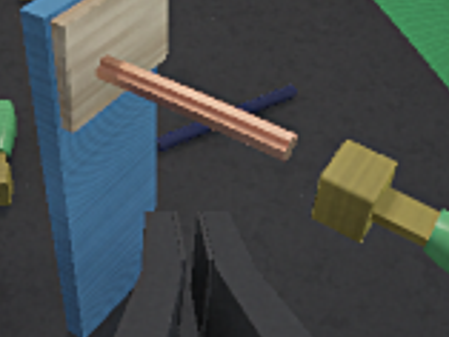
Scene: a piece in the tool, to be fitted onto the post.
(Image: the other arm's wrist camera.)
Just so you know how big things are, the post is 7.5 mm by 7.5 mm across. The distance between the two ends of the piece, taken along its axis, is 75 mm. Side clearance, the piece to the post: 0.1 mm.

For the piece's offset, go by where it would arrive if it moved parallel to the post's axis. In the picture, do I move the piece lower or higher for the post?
Move it higher in the picture.
